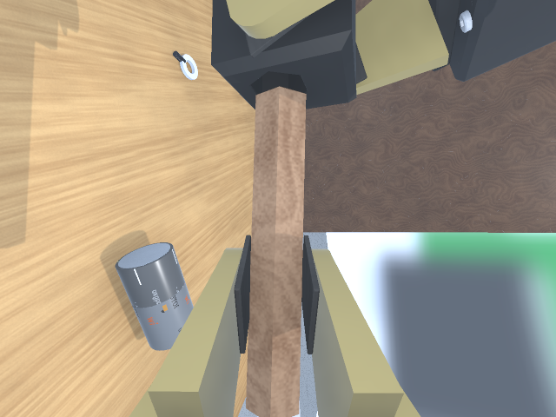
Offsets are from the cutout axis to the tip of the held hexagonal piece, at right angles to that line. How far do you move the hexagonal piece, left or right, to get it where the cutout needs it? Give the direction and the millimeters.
1 mm left
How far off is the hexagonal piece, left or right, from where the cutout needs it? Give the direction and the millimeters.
1 mm right
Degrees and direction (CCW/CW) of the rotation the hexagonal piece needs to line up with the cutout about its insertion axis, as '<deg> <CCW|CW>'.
14 CCW
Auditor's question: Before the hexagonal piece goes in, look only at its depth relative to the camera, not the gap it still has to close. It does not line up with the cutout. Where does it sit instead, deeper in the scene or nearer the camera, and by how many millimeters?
Deeper in the scene, 2 mm
